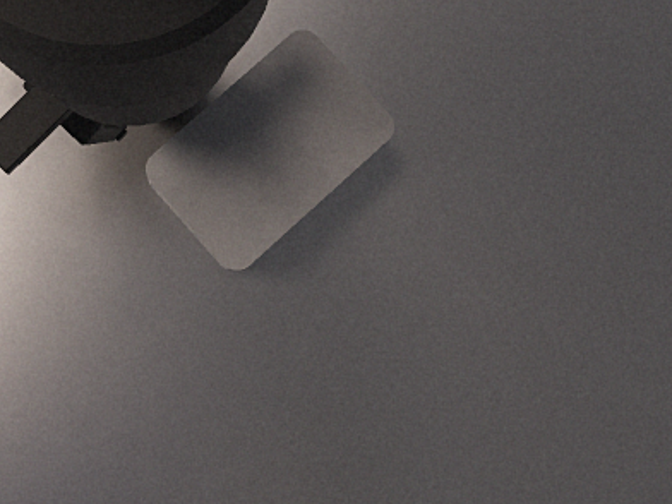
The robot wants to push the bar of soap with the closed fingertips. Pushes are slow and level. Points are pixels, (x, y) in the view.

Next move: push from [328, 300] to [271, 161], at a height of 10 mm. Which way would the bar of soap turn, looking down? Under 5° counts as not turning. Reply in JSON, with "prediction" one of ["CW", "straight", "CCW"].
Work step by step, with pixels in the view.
In the view, it goes mostly up.
The center of mass is at [267, 151].
The push's line passes through the center of mass.
Pushing up, through the center of mass, slides it with almost no turn.
Answer: {"prediction": "straight"}
